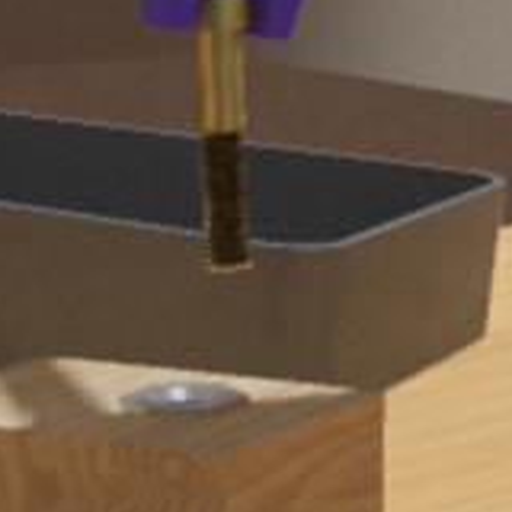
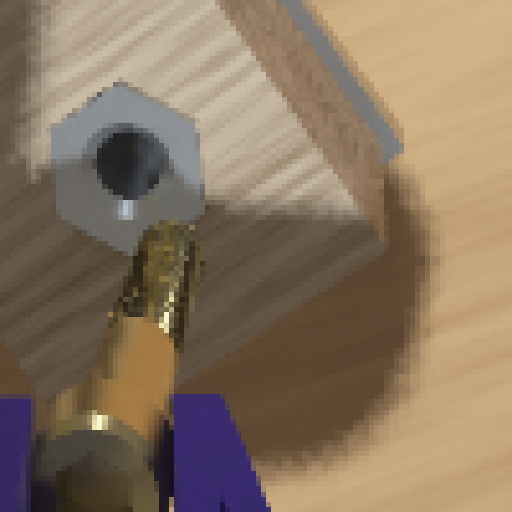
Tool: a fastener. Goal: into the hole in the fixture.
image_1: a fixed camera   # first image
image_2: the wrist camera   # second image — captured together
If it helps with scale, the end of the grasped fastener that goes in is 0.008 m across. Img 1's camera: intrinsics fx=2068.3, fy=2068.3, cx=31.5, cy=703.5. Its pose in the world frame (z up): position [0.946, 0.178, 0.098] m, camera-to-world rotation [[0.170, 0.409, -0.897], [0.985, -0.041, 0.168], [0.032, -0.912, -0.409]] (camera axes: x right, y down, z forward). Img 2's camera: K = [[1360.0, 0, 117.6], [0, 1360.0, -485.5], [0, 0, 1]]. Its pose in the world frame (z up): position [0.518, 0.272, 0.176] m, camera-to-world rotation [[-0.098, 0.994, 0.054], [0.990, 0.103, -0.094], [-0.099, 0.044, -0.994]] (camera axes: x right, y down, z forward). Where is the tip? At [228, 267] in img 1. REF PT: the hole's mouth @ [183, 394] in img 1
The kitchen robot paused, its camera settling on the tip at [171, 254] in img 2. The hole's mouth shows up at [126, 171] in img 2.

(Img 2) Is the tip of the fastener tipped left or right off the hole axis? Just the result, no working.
right

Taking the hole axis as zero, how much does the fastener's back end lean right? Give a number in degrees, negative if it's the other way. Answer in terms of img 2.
-2

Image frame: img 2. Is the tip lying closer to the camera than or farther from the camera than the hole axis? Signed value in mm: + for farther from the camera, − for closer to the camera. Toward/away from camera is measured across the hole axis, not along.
-2.6

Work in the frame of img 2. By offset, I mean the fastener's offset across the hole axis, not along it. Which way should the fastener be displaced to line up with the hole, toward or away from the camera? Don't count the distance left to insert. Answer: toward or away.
away

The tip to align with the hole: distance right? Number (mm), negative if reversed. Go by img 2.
-8.0

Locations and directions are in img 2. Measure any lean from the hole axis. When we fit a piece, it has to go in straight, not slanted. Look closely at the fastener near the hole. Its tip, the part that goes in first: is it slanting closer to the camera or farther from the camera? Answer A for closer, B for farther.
B

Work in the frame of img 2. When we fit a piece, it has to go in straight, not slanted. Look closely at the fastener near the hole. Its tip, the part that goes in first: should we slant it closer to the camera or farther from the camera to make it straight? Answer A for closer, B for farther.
A
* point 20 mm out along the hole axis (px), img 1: [181, 276]
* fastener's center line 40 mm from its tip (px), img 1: [215, 16]
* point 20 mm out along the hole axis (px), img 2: [100, 246]
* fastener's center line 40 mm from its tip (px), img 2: [103, 468]
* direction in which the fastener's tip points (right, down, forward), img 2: [0.18, 0.07, 0.98]
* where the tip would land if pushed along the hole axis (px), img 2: [190, 174]
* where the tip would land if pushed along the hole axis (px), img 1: [229, 389]

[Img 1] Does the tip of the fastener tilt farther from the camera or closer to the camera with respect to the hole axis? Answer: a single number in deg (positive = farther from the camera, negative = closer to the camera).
-1

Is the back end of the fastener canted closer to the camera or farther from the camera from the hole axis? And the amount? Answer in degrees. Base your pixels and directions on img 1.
farther, 1°
